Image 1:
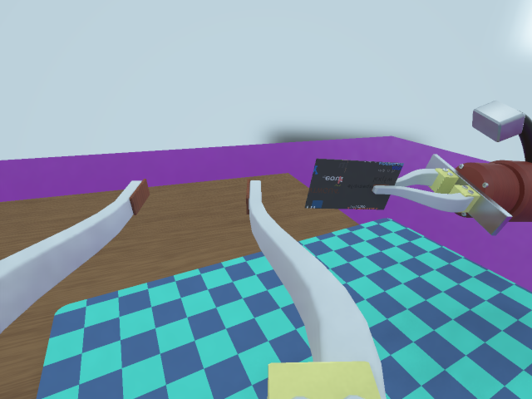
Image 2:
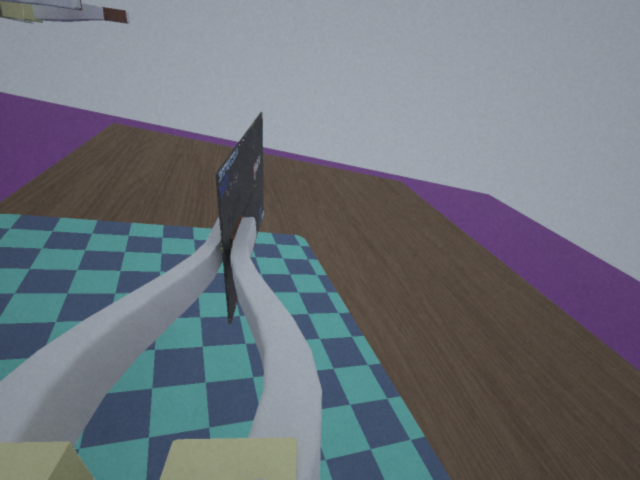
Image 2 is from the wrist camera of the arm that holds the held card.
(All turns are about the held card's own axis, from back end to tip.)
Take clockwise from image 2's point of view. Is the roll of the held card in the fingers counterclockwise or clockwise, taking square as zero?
Clockwise
